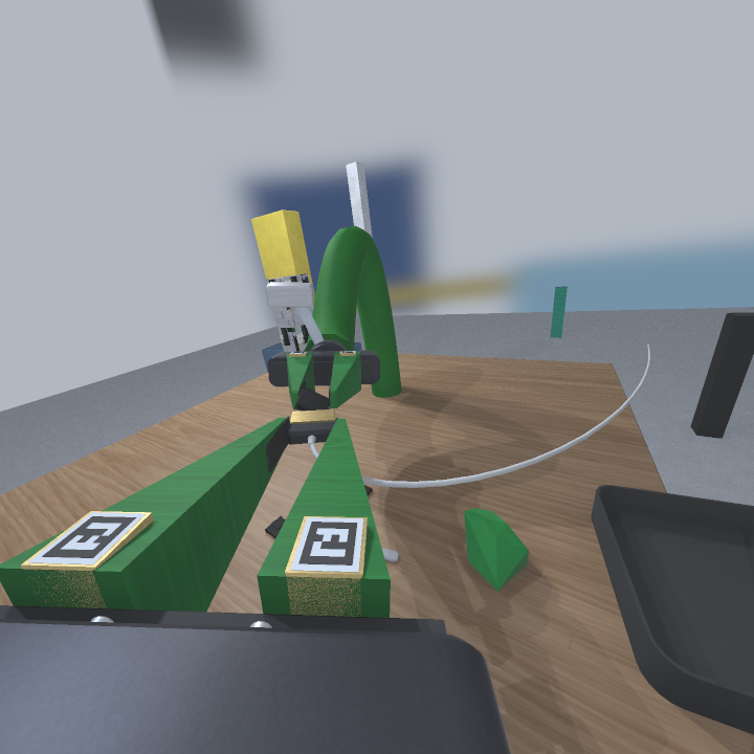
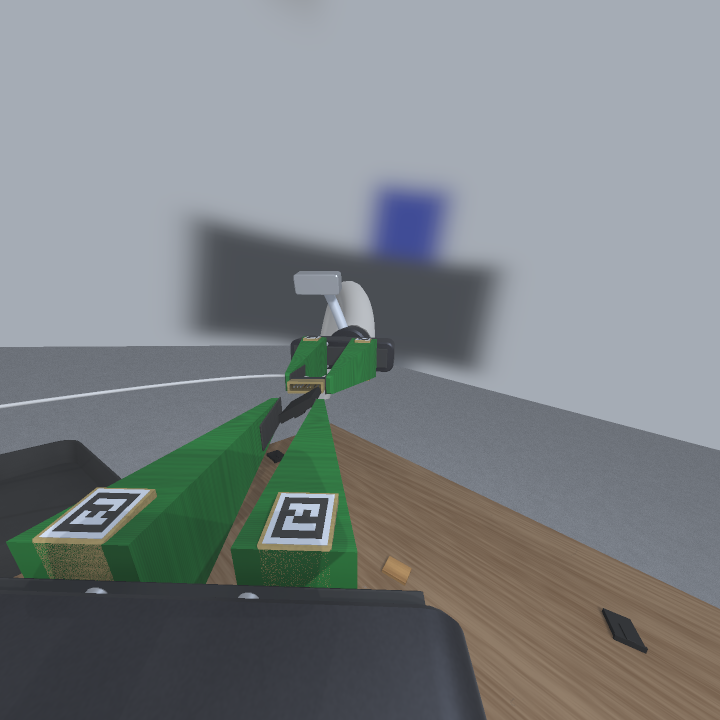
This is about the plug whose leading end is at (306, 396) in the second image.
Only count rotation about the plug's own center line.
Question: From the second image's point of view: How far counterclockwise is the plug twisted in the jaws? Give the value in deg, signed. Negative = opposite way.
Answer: 31
